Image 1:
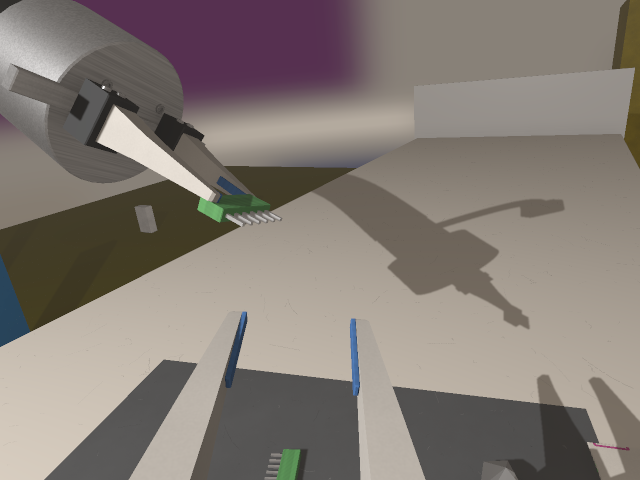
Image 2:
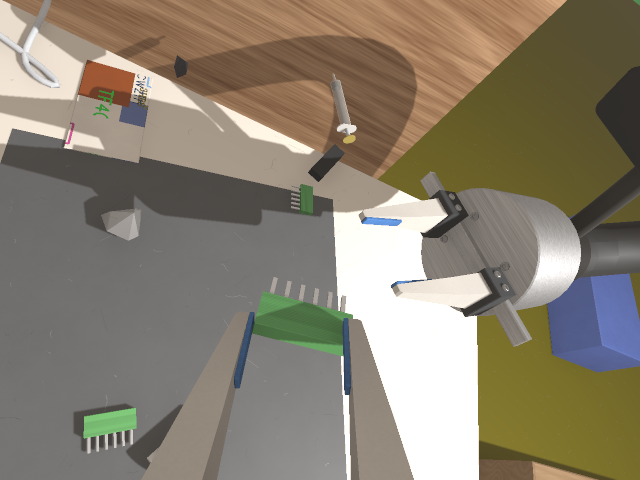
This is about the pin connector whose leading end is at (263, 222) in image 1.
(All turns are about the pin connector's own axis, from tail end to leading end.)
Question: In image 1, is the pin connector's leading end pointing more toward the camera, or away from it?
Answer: toward
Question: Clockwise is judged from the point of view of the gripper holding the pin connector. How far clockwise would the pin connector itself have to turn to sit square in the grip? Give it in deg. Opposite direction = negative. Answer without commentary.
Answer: -12
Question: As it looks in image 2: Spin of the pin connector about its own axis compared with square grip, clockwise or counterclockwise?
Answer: clockwise
